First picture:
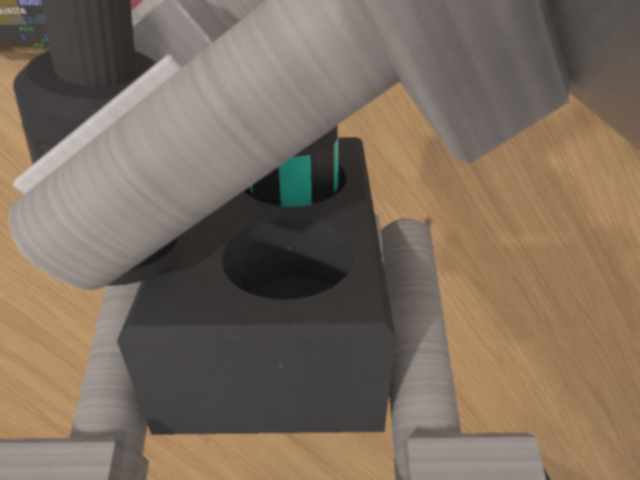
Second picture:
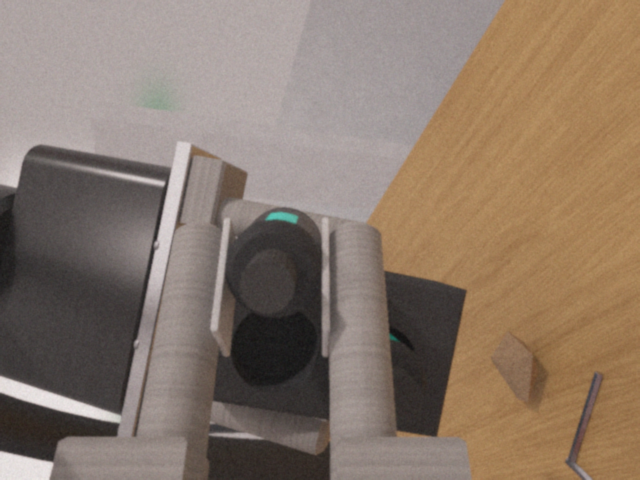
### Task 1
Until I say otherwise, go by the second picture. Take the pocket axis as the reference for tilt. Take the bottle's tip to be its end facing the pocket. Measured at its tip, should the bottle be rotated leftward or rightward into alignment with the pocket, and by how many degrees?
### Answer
Leftward, 7°
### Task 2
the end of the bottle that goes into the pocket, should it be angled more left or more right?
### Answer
left
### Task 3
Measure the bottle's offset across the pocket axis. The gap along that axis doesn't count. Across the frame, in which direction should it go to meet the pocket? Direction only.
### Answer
left
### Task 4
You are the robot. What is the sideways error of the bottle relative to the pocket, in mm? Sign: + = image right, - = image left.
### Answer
+2.5 mm
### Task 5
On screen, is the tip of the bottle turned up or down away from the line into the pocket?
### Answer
up
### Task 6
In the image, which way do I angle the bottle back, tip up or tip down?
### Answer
Tip down
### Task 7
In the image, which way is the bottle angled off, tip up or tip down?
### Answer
Tip up
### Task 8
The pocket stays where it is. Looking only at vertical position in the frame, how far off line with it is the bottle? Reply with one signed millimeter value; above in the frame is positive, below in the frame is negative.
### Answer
+31.3 mm
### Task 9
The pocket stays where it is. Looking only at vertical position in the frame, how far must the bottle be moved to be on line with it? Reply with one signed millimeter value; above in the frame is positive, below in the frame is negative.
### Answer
-31.3 mm
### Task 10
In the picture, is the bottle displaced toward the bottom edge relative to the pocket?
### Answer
No
